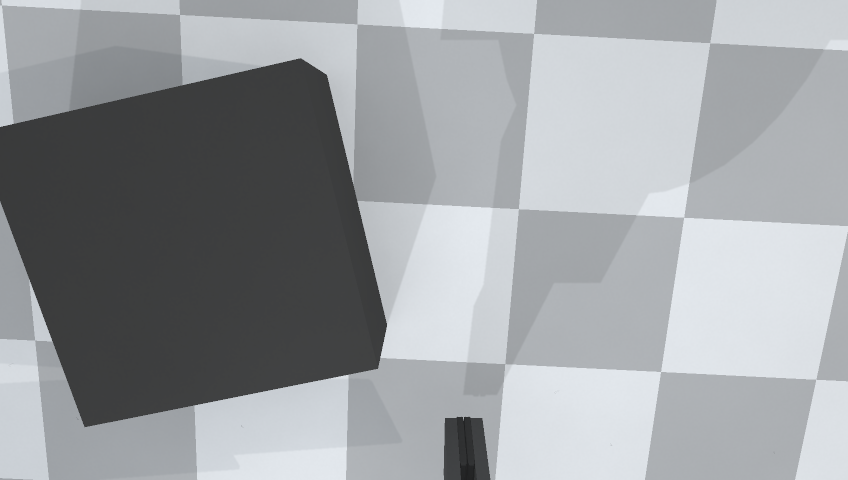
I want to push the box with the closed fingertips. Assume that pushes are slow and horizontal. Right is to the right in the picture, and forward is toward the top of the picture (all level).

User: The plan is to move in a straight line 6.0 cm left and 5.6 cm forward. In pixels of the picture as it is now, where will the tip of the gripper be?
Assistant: [233, 247]

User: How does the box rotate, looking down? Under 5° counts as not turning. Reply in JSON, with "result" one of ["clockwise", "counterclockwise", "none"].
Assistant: {"result": "counterclockwise"}
